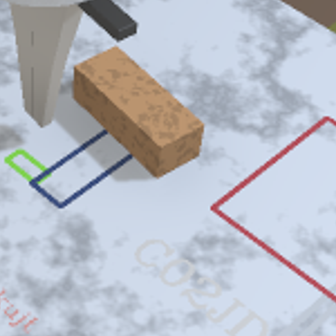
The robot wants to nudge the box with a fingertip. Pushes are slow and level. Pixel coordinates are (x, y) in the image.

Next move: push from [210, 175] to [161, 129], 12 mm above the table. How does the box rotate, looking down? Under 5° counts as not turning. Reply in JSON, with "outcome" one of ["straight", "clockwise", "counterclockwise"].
{"outcome": "straight"}
